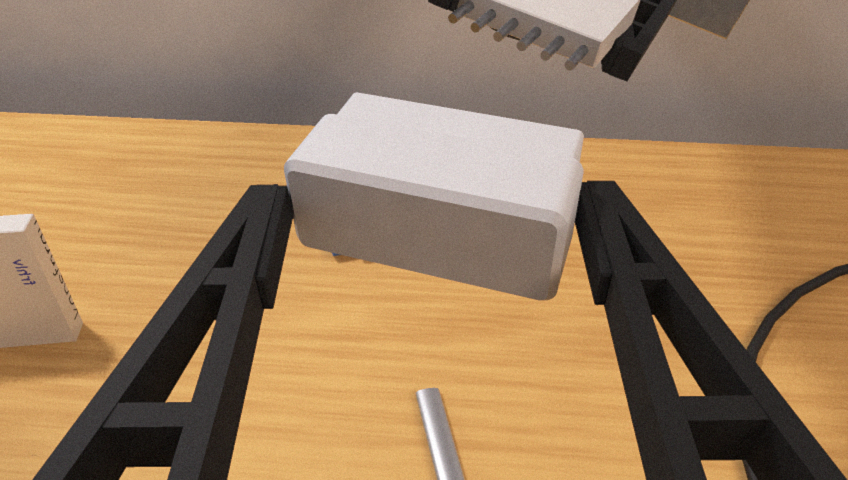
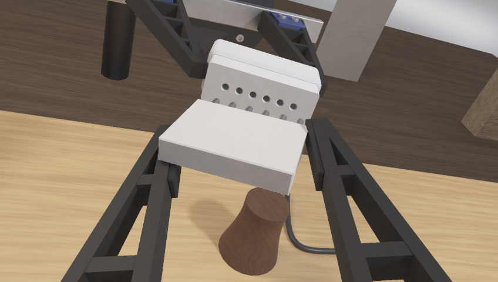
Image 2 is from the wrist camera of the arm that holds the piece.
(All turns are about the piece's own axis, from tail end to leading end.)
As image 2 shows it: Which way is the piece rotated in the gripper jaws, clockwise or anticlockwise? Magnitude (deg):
Clockwise, 10 deg

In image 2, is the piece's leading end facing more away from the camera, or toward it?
Away

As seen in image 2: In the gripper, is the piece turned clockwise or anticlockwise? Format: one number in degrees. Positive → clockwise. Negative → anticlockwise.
10

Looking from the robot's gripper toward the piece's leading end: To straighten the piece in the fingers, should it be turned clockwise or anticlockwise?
Anticlockwise

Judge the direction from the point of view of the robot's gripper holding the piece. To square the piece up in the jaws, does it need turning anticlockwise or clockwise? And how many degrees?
Anticlockwise, 10 deg
